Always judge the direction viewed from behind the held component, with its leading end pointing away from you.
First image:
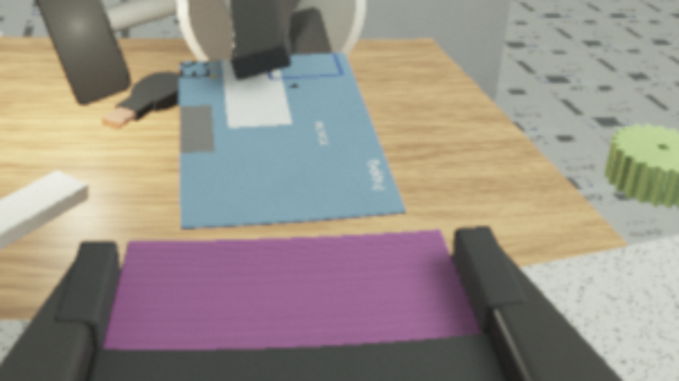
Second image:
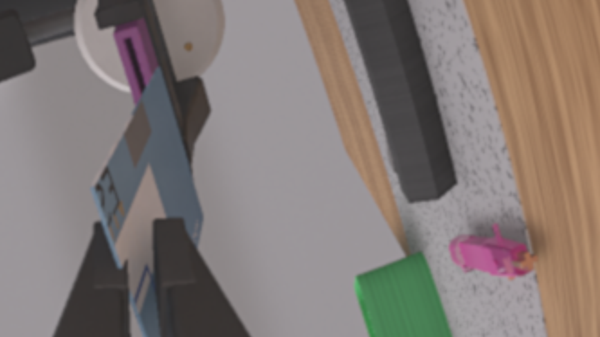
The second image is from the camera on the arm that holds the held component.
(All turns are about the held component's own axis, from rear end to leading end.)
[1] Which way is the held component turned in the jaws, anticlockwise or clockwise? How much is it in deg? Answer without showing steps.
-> anticlockwise, 15 deg
